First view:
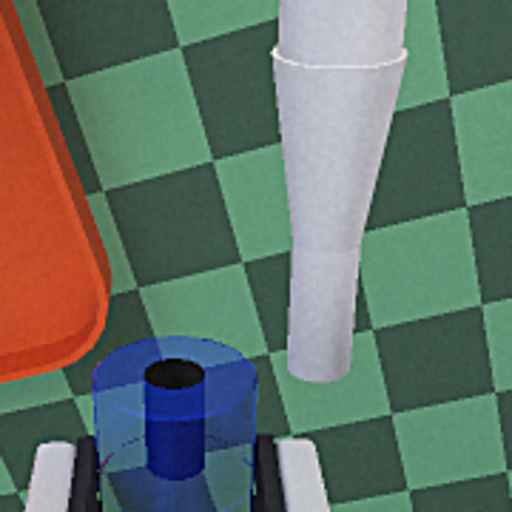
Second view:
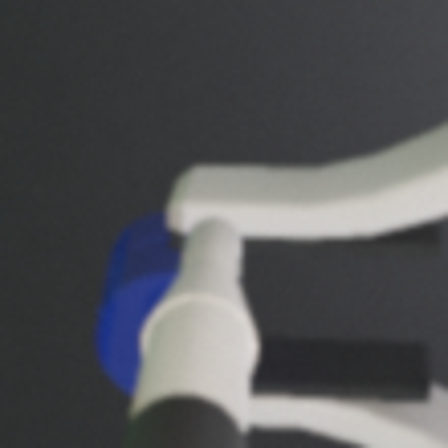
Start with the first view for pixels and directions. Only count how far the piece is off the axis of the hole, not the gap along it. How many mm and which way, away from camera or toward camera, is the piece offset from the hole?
4.8 mm toward the camera.

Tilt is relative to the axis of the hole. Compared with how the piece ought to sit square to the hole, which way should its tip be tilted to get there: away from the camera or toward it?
Away from the camera

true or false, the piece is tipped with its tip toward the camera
true

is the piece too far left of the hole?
no
